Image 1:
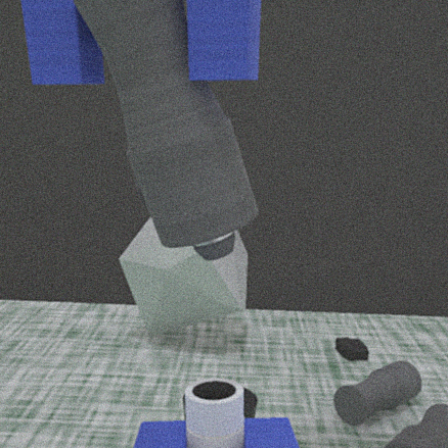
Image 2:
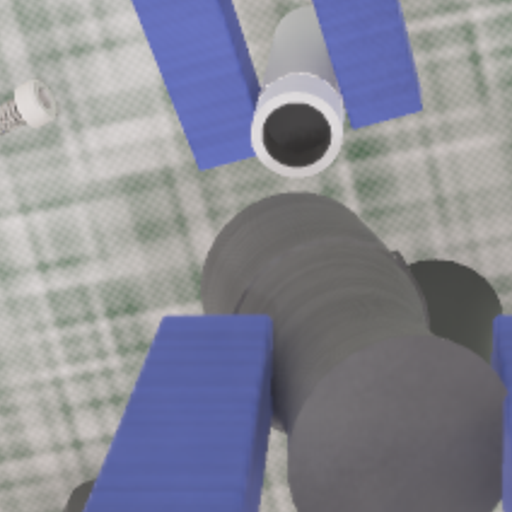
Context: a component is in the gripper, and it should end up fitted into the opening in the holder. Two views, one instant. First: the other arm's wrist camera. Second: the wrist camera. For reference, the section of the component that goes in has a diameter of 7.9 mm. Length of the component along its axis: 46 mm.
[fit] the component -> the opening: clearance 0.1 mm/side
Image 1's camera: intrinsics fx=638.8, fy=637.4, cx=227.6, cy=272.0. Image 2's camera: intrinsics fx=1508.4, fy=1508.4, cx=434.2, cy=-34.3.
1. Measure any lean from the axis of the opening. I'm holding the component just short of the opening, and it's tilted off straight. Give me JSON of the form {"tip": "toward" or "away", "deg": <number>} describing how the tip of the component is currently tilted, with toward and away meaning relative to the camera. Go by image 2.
{"tip": "away", "deg": 10.9}
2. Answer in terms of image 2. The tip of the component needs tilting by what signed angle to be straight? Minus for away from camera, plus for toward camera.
+10.9°
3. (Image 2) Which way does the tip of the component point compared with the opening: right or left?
Left
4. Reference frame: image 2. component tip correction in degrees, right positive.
13.5
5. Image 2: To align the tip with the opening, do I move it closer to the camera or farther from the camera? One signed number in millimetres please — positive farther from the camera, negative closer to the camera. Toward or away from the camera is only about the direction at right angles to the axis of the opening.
-5
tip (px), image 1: (218, 254)
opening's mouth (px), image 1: (214, 390)
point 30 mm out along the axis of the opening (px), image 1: (210, 229)
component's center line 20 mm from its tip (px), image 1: (182, 147)
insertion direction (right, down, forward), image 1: [0.02, 0.96, 0.26]
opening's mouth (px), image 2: (296, 135)
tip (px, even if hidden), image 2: (281, 265)
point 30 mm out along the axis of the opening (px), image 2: (278, 246)
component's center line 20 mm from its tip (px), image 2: (324, 330)
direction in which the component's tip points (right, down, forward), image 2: [-0.29, -0.10, 0.95]
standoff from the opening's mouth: 24 mm
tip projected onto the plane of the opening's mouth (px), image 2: (296, 172)
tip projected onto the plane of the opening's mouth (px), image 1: (221, 379)
